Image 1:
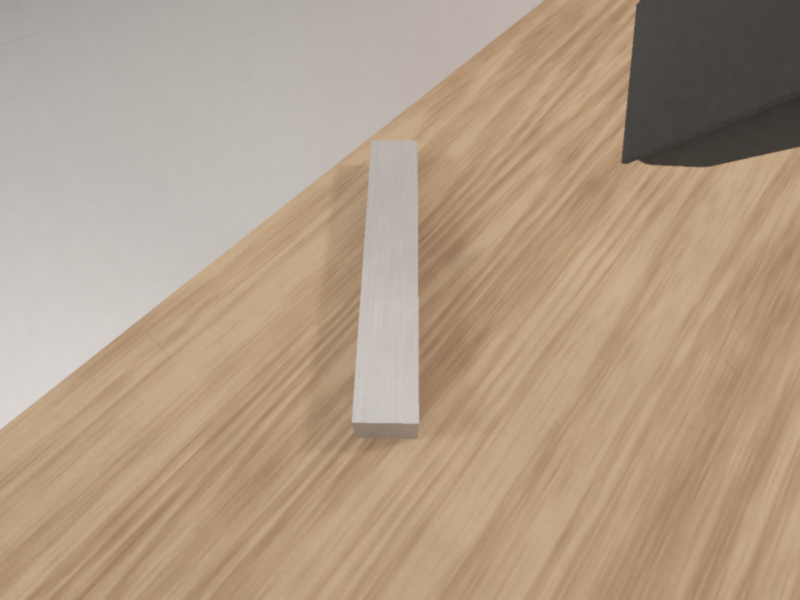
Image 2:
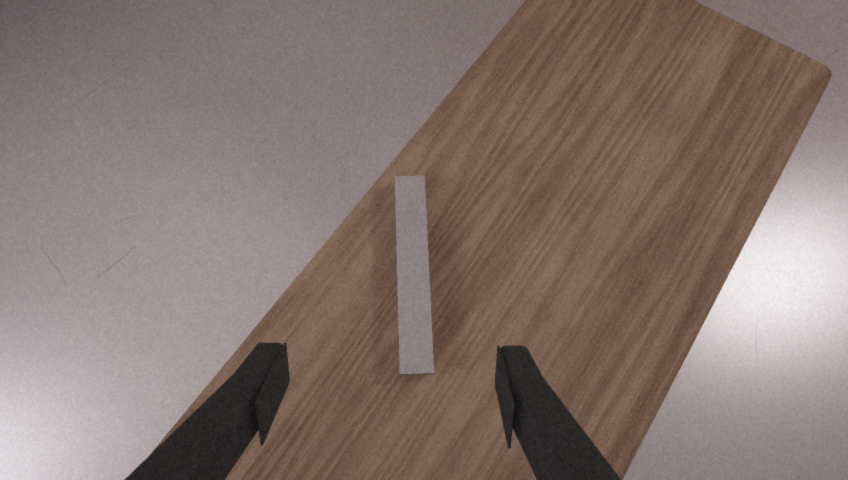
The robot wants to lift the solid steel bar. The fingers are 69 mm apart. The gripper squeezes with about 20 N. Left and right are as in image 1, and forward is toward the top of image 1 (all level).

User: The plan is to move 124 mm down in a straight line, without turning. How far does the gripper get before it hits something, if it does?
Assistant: About 120 mm
